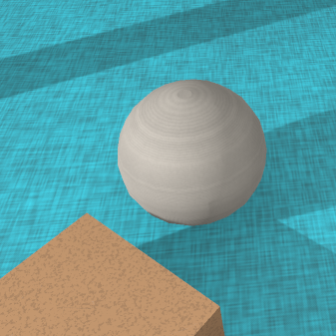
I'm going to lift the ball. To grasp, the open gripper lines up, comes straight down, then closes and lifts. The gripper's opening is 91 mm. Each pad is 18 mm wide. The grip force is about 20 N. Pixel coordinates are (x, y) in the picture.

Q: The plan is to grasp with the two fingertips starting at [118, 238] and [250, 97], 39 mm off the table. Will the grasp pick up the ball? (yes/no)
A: yes
